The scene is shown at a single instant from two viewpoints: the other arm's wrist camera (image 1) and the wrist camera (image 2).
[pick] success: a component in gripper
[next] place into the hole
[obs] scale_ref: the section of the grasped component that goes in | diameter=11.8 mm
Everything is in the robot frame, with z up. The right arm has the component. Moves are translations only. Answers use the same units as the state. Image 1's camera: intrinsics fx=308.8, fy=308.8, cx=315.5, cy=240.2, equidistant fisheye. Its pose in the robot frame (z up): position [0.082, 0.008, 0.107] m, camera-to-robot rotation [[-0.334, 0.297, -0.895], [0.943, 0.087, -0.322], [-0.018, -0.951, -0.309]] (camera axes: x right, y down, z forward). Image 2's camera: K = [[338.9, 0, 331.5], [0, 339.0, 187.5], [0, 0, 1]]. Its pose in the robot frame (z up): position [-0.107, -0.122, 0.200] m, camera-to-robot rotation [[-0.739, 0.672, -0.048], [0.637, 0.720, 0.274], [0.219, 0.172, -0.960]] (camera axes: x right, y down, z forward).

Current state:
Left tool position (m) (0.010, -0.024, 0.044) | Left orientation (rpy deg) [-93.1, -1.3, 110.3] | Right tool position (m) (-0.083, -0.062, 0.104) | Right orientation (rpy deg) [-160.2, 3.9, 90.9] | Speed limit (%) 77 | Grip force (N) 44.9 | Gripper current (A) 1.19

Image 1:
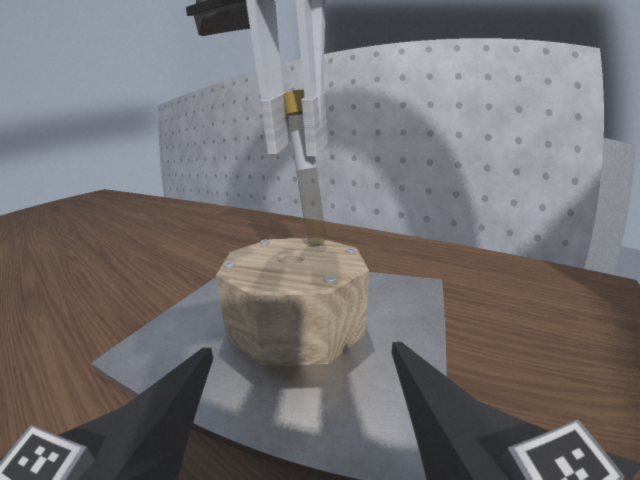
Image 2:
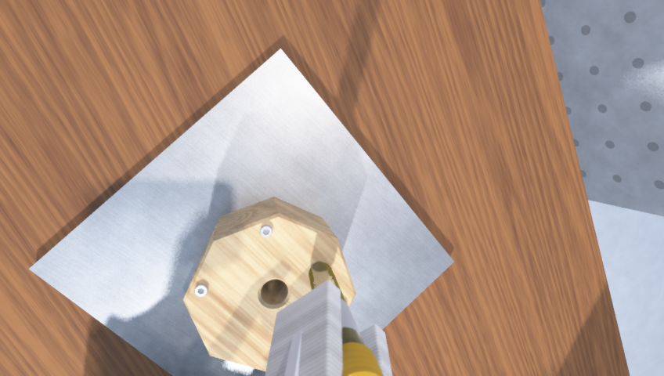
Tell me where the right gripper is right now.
(-0.083, -0.062, 0.104)
